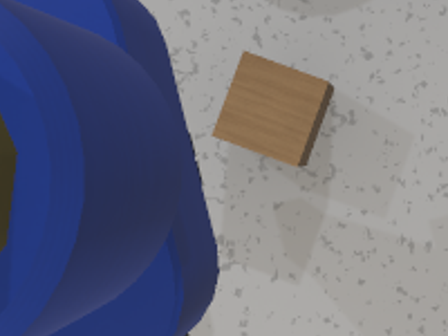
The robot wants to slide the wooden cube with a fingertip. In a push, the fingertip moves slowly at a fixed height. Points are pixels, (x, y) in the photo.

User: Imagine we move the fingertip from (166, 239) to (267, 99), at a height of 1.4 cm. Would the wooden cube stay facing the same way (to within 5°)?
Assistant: No
